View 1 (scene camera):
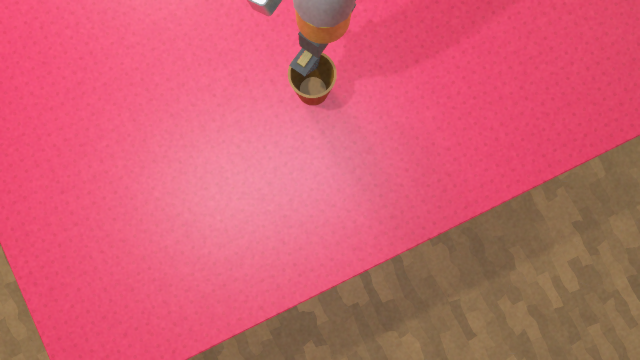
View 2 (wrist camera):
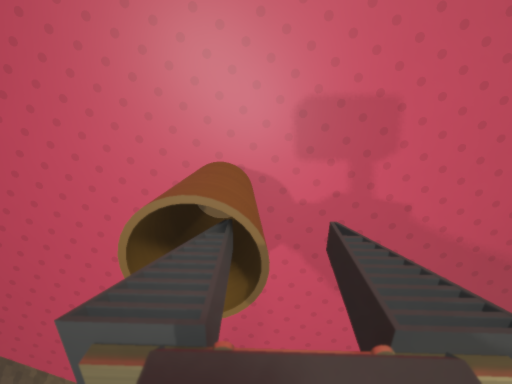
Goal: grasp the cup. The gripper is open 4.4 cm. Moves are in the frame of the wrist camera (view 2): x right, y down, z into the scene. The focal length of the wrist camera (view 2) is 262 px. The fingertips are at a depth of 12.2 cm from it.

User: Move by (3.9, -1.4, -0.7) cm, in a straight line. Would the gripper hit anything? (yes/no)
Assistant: yes

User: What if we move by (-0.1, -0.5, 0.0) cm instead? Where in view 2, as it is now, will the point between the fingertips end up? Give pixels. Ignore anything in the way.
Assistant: (278, 224)

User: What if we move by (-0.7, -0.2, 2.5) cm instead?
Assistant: (263, 223)
